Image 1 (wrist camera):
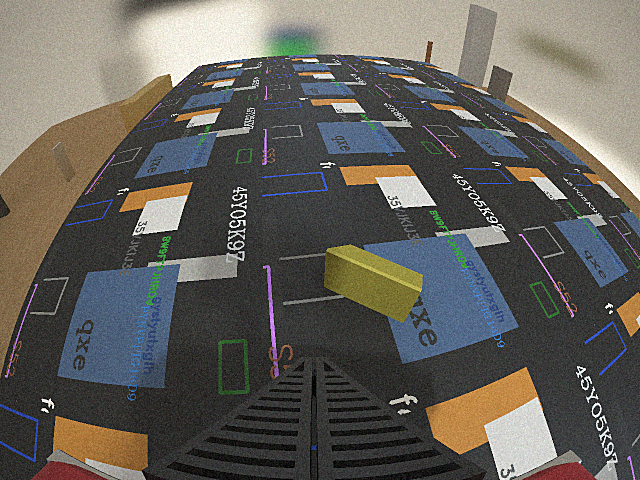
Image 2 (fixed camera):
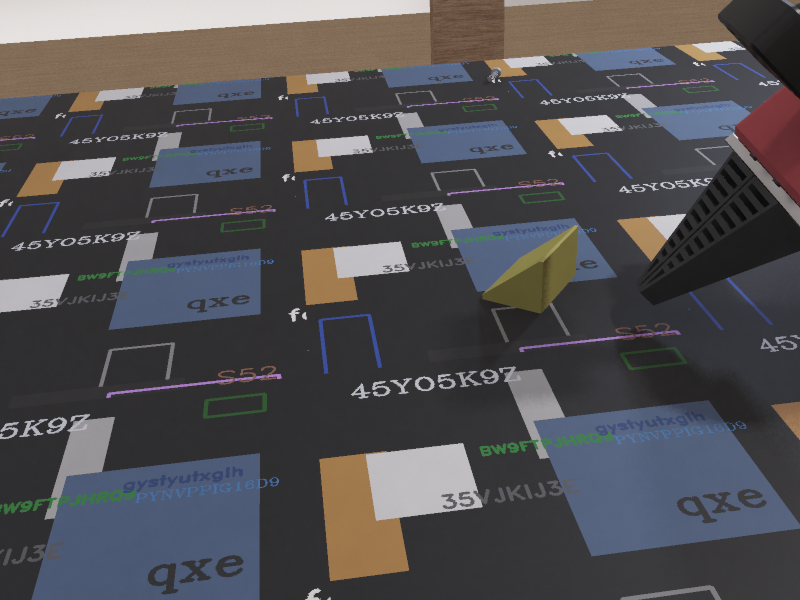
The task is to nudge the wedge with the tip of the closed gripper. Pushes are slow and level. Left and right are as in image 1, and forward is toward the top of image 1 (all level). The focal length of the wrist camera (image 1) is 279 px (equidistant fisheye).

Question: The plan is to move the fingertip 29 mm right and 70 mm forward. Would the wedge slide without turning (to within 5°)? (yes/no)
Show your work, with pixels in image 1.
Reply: The push goes from (314, 367) to (364, 249).
In image 1, it goes mostly up.
The center of mass is at (375, 277).
The push's line passes left of the center of mass.
Pushing up, left of the center of mass, turns it clockwise.
Answer: no
